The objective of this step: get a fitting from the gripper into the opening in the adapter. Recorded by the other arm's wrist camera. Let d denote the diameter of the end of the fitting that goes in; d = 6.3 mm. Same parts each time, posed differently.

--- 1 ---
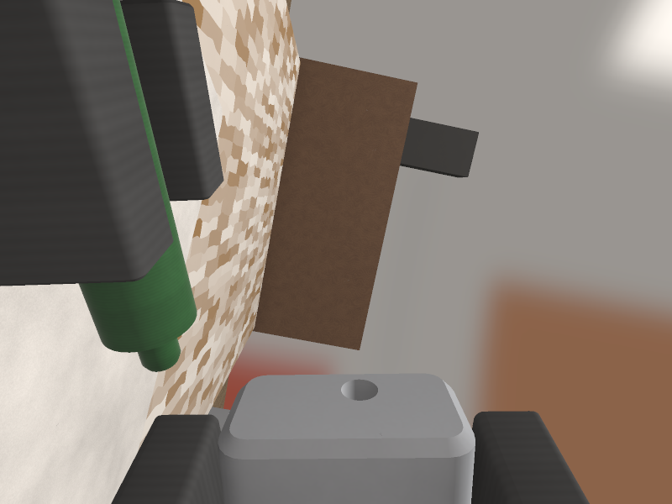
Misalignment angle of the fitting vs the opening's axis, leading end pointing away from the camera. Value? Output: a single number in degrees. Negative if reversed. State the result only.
13
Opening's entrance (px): (359, 389)
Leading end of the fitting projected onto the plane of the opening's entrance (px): (167, 396)

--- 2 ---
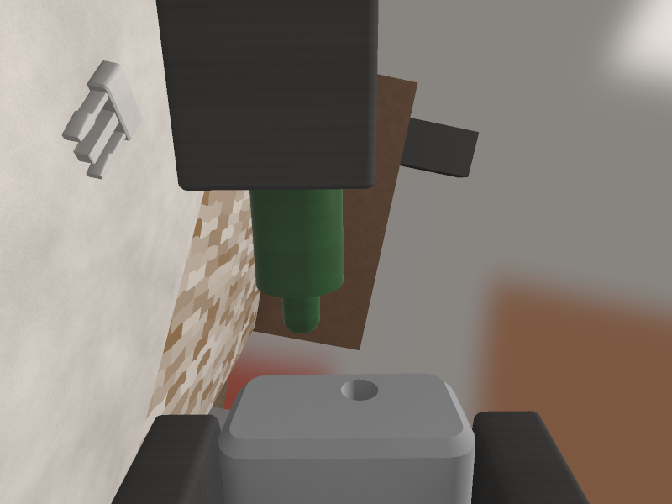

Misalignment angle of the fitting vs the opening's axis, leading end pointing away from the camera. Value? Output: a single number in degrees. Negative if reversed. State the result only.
3
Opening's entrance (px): (359, 389)
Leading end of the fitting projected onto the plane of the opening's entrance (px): (304, 386)

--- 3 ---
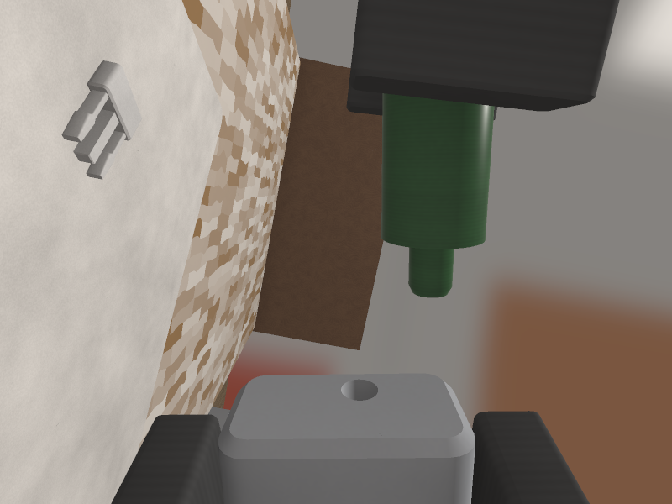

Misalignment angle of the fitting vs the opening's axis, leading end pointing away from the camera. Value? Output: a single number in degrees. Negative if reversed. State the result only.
0
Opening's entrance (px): (359, 389)
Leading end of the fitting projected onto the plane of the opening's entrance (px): (425, 411)
